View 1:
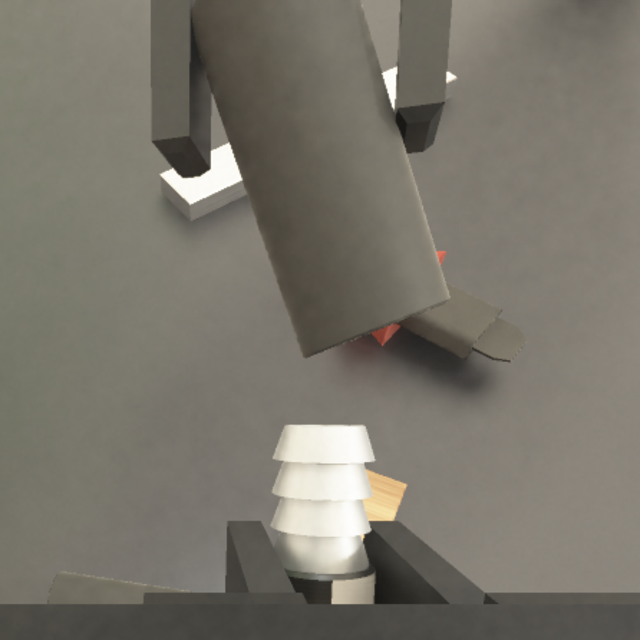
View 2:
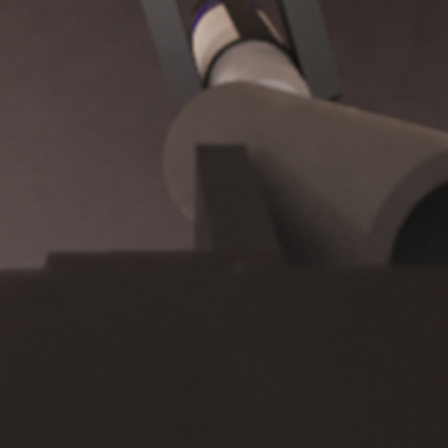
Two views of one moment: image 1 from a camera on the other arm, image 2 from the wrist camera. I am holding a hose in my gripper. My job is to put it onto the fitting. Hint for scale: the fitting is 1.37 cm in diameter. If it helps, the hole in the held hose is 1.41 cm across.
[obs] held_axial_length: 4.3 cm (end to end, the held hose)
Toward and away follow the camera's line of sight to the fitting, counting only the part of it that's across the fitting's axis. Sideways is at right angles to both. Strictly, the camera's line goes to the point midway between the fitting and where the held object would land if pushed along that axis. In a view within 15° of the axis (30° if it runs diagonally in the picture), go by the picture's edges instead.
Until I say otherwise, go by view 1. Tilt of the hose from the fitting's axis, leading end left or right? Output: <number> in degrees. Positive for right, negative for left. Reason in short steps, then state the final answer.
Leading end at (374, 331)
30 mm back along its center line: (299, 100)
If it were straight, that would be at (388, 81)
The difference has a component of 88.5 px left
At about 8.39 px/mm, that's 88.5 / 8.39 = 10.5 mm
Its tail end leans asin(10.5 / 30) = 20° that way, so its leading end points right
Answer: 20
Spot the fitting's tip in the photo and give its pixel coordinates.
(324, 425)
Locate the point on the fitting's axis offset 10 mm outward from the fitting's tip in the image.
(327, 350)
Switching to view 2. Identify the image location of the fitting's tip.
(267, 117)
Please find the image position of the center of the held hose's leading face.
(233, 156)
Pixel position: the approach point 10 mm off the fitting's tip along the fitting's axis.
(277, 138)
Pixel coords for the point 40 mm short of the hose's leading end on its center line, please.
(434, 246)
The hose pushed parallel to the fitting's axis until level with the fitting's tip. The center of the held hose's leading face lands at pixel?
(225, 128)
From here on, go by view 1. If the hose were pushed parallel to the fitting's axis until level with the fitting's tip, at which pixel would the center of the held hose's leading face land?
(368, 425)
